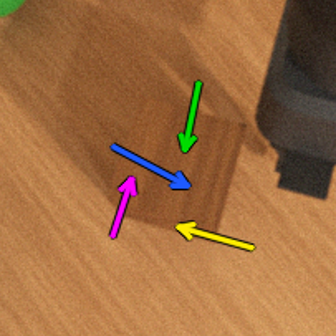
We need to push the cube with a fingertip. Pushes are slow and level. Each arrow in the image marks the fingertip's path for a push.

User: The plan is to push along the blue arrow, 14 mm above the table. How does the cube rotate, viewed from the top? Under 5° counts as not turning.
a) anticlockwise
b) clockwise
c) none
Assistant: c
